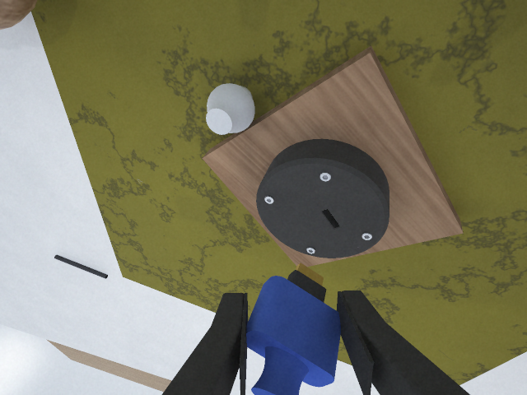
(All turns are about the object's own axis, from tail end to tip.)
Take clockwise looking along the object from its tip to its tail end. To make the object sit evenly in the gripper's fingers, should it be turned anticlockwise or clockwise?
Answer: clockwise
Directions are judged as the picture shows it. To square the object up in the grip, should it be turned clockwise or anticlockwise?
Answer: anticlockwise
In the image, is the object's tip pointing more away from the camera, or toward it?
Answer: away
